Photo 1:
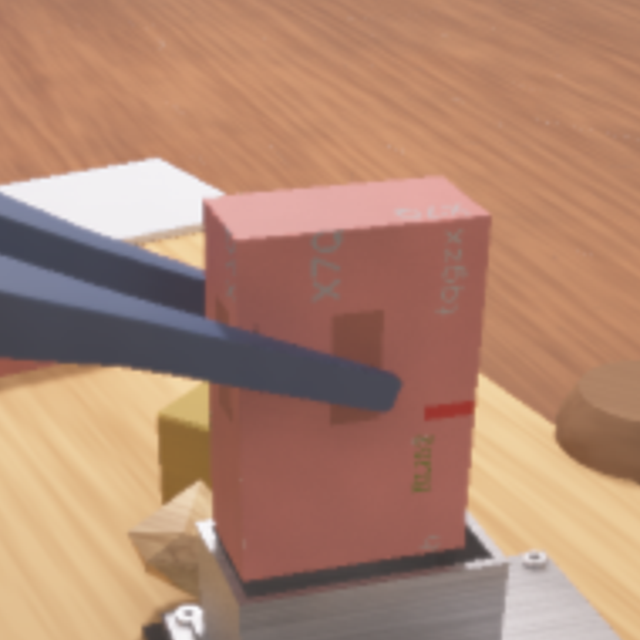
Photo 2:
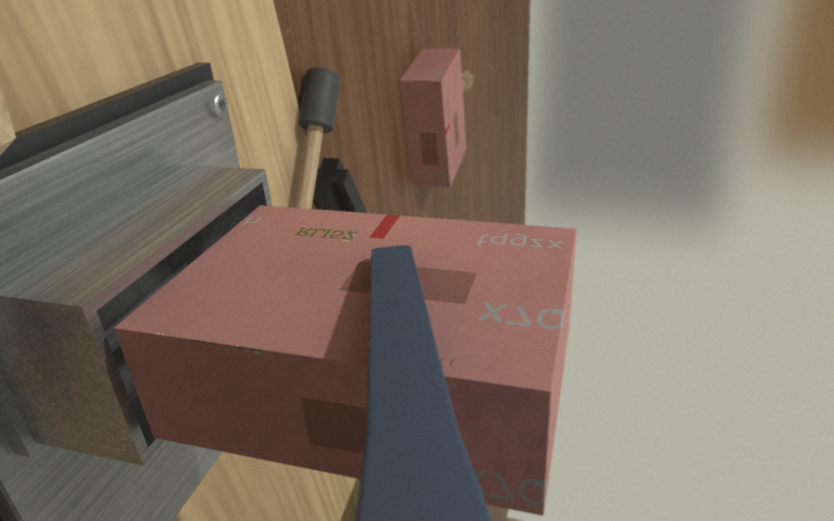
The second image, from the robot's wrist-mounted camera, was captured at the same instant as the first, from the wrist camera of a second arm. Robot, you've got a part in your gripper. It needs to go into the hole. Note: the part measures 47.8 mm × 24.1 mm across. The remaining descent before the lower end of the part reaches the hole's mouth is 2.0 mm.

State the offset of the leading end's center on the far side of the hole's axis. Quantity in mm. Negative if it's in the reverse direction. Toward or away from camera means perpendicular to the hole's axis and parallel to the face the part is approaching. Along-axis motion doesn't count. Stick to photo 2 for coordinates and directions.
-2.4
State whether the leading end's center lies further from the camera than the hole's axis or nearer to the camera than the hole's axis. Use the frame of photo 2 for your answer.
Nearer
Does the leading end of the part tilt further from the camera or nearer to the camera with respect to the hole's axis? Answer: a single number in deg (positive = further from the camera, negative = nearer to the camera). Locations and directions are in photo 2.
0.0
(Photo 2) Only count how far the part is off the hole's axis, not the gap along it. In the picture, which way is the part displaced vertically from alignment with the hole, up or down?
Down
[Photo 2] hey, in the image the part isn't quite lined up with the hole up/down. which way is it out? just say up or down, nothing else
down
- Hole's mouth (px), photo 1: (350, 542)
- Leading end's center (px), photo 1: (337, 536)
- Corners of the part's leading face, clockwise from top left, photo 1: (212, 524), (422, 494), (463, 547), (243, 582)
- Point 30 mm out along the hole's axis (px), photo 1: (354, 411)
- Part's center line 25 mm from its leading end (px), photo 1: (339, 427)
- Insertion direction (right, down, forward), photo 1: [-0.01, 0.80, 0.60]
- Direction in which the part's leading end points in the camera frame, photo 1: [-0.01, 0.80, 0.60]
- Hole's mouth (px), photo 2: (211, 299)
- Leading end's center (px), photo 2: (212, 308)
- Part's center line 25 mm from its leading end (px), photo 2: (325, 323)
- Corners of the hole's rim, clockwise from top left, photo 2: (96, 310), (262, 181), (283, 292), (148, 447)
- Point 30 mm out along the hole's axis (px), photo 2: (346, 316)
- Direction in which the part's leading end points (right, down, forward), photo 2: [-0.96, -0.09, 0.27]
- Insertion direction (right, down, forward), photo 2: [-0.96, -0.09, 0.27]
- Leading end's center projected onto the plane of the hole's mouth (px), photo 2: (203, 307)
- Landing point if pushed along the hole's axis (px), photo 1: (336, 544)
